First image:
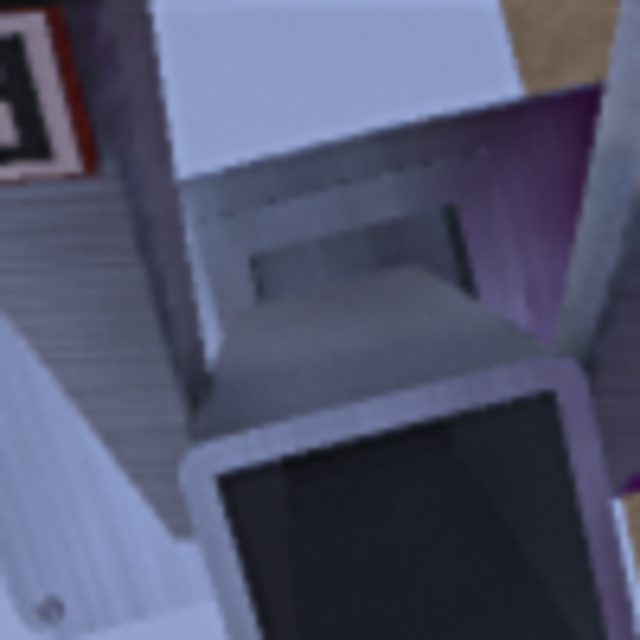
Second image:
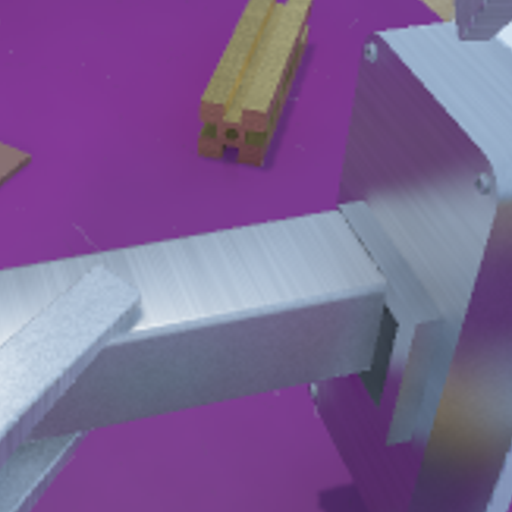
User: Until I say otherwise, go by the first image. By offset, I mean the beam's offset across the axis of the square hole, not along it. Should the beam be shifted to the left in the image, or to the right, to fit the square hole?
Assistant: It should be shifted to the right.
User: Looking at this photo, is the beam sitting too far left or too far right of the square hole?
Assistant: It's sitting too far left.
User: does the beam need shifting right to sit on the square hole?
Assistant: yes
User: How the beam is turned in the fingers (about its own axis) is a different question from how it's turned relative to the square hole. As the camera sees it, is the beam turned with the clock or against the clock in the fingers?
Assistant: against
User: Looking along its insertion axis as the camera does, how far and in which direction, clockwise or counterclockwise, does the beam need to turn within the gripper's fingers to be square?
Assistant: It needs to turn 14.0° clockwise in the fingers.
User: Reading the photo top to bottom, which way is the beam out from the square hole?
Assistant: Toward the bottom
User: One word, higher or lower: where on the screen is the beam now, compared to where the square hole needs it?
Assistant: lower
